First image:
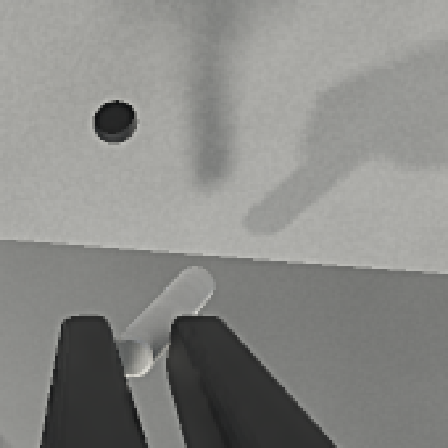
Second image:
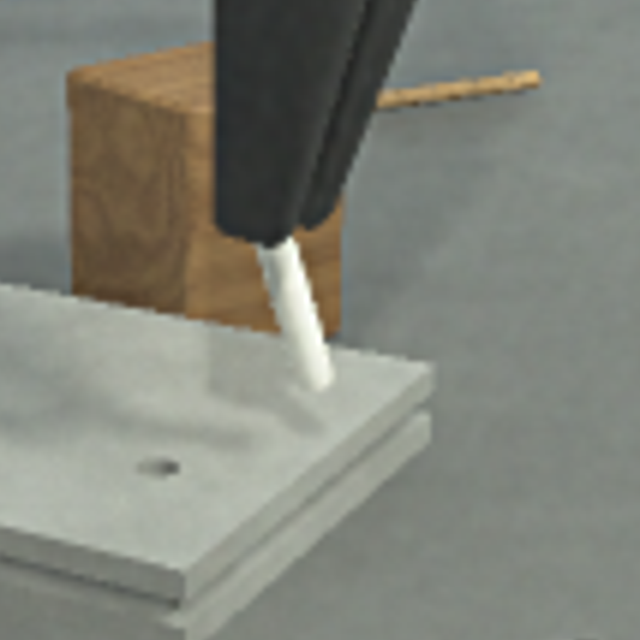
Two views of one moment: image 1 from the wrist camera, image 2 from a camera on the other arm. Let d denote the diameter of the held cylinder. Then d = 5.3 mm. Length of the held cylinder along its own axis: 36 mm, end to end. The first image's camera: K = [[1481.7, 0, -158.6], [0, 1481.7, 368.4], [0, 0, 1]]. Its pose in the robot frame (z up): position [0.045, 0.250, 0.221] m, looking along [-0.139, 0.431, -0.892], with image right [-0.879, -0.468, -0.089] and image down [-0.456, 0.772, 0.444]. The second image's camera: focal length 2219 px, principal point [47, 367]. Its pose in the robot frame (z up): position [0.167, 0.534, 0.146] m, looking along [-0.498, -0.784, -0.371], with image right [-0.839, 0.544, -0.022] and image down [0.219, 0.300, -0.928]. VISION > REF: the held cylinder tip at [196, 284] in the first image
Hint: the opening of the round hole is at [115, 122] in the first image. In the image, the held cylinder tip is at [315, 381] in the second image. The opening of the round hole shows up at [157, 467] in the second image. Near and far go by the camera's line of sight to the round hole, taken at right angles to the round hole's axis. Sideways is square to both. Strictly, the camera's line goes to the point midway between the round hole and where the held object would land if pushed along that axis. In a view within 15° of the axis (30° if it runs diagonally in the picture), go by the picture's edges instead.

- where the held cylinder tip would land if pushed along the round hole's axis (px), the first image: [186, 250]
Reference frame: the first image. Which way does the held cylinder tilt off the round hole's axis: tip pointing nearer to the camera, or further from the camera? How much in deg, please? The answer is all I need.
further, 14 deg
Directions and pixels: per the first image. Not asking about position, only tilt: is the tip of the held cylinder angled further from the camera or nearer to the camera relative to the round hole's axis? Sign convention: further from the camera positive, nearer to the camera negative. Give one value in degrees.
14
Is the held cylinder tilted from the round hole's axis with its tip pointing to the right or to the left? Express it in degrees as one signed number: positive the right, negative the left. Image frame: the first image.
16
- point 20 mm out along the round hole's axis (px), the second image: [156, 339]
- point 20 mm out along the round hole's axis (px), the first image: [126, 167]
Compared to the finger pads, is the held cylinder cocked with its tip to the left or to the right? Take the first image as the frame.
right
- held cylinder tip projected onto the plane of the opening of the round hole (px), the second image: [313, 461]
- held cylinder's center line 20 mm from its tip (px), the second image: [282, 271]
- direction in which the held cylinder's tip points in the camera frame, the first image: [0.42, -0.29, 0.86]
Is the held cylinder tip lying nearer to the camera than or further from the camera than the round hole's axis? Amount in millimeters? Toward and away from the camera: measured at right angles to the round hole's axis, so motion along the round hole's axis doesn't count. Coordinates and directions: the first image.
further, 22.3 mm
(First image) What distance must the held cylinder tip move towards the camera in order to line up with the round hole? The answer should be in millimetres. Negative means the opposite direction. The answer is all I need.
22.3
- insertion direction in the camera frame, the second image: [0.02, 0.93, 0.37]
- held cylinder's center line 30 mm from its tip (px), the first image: [143, 342]
